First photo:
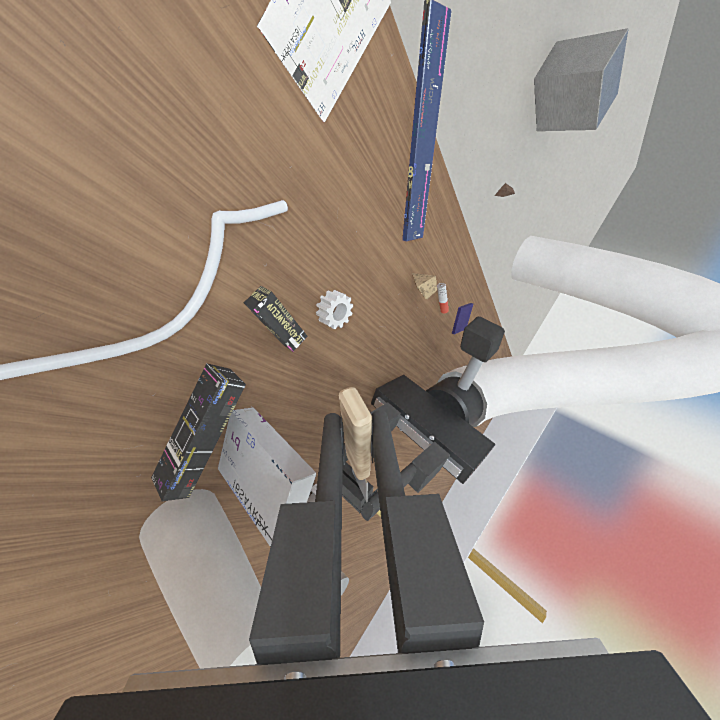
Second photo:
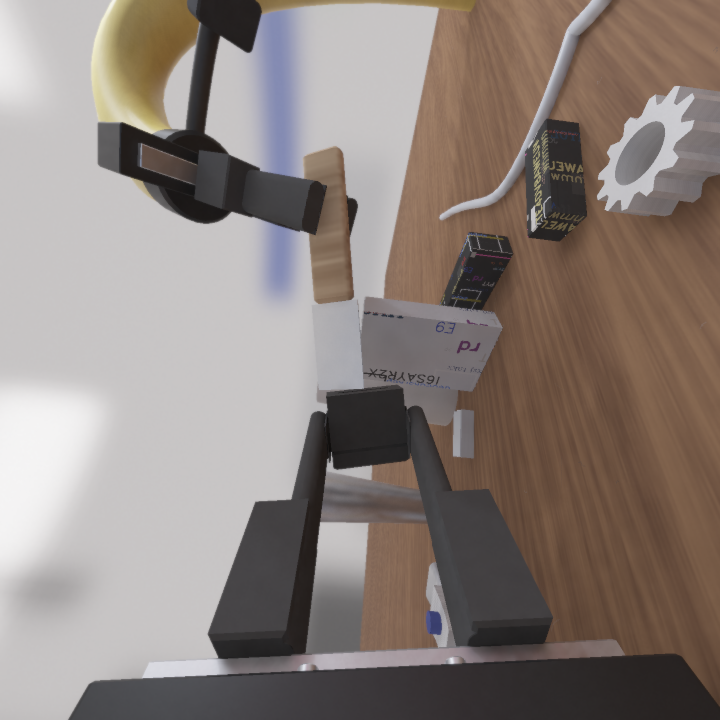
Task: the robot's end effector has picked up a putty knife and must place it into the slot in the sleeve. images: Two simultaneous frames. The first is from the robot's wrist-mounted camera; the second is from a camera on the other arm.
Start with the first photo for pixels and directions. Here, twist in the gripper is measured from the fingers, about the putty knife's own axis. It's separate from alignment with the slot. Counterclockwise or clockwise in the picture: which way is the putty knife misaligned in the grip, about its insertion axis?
counterclockwise
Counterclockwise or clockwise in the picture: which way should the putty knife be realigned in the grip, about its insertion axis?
clockwise
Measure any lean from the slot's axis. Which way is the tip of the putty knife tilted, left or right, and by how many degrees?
Right, 1.8 degrees
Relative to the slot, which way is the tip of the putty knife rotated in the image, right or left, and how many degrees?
Right, 1.8 degrees
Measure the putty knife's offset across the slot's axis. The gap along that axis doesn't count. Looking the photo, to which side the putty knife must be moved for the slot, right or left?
Left
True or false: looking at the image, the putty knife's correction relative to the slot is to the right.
False
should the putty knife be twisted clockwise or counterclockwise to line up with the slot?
counterclockwise
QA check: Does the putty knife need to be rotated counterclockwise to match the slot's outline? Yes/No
Yes
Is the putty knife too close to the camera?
Yes.
